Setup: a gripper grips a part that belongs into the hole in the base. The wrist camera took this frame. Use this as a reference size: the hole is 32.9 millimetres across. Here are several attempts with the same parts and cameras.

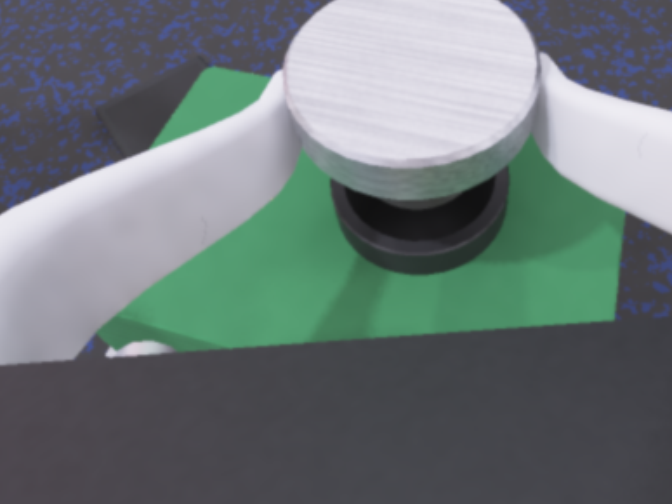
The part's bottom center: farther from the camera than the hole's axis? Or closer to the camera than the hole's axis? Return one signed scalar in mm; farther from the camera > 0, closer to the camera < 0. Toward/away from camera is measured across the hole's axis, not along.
-0.3

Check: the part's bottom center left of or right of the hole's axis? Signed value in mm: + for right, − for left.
0.0

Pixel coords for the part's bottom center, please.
[418, 158]

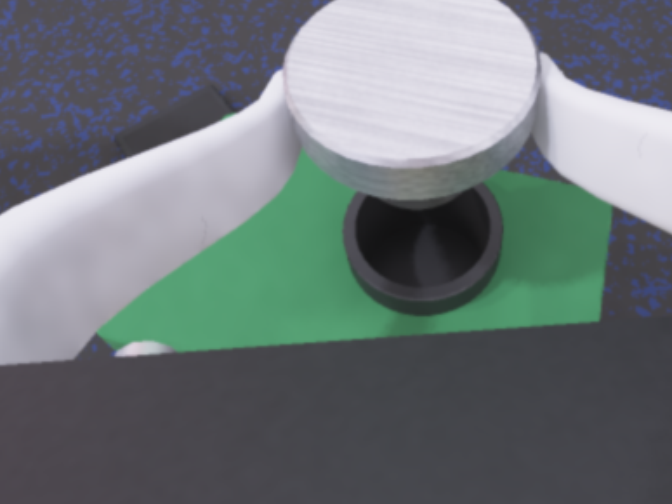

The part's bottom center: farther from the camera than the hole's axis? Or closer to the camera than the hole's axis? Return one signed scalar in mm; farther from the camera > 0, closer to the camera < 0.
0.0

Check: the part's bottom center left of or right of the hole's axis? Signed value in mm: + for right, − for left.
0.0

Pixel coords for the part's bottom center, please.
[418, 158]

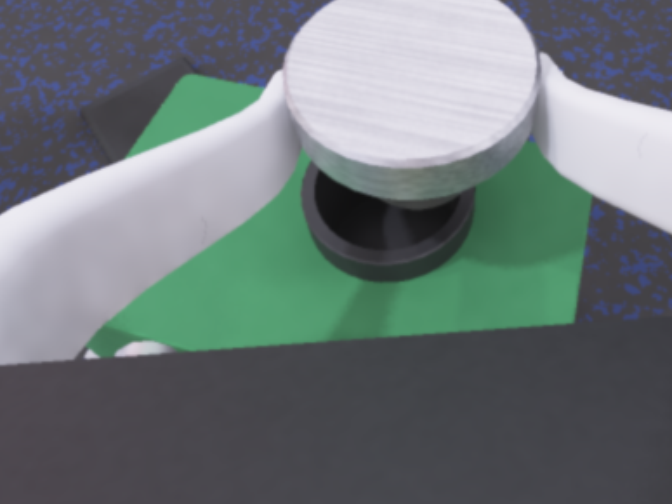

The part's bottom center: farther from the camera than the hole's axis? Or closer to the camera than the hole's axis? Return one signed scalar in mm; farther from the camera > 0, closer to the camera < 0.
-1.4

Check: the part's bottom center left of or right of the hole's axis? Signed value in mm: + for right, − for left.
7.0

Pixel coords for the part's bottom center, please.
[418, 158]

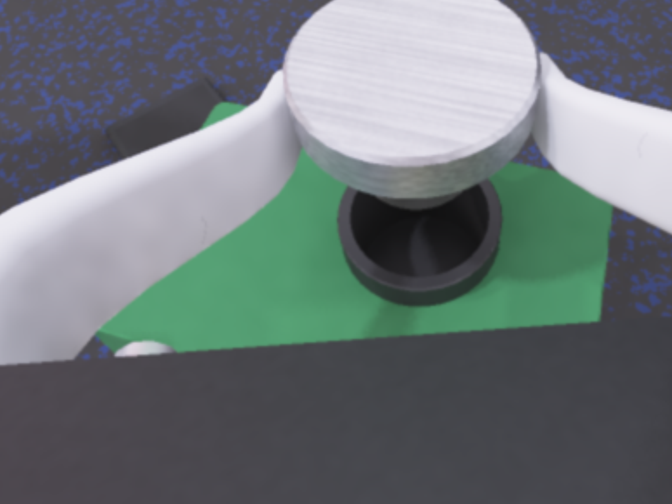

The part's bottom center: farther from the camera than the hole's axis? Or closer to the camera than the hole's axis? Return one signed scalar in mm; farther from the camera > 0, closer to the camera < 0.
-0.3

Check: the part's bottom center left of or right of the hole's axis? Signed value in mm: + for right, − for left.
0.1

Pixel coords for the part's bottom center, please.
[417, 159]

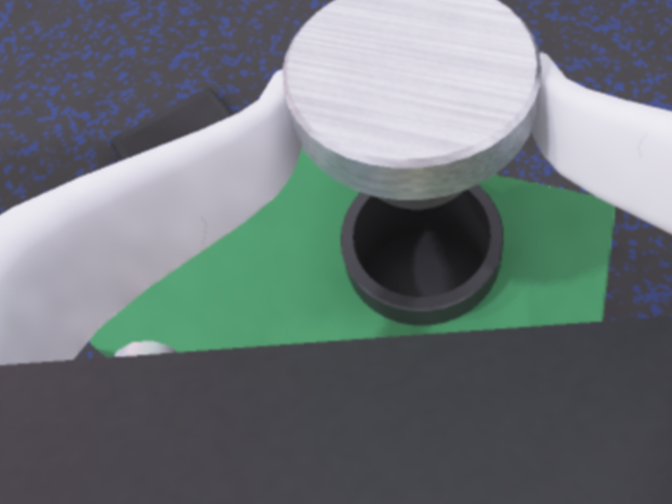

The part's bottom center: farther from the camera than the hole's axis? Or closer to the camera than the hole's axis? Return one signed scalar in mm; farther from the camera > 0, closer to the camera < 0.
2.7

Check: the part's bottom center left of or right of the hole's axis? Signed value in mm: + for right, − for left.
0.3

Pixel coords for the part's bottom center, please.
[418, 158]

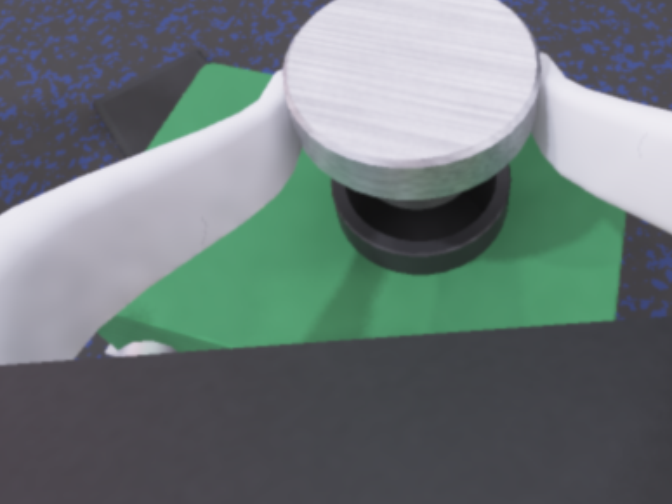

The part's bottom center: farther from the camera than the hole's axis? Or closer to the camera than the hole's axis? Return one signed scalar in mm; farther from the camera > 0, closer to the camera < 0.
0.0

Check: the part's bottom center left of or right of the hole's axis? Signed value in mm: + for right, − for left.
-0.3

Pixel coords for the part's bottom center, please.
[418, 158]

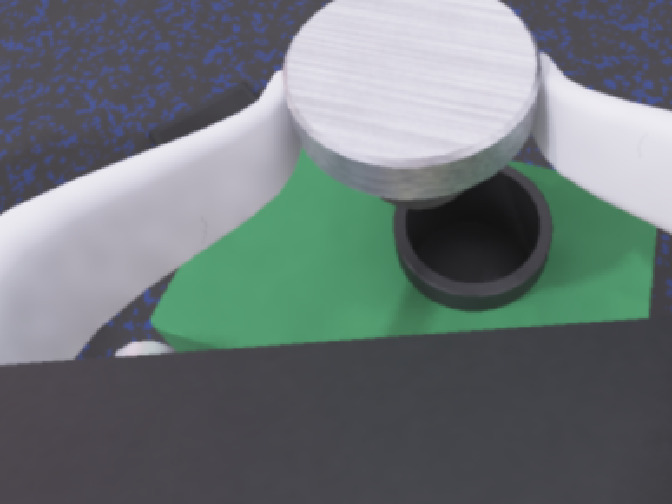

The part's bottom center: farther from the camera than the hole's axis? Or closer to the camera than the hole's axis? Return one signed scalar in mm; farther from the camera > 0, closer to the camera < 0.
-1.6

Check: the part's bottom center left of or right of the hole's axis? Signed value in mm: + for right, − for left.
-12.0

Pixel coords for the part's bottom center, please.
[418, 158]

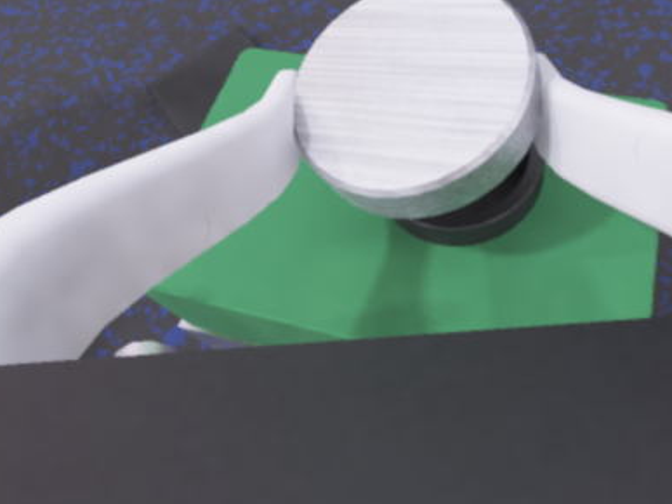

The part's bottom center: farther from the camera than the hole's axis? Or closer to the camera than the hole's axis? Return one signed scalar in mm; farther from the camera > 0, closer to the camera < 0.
-3.8

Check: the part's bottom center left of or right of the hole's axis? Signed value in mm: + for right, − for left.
-1.0

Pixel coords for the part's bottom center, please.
[451, 152]
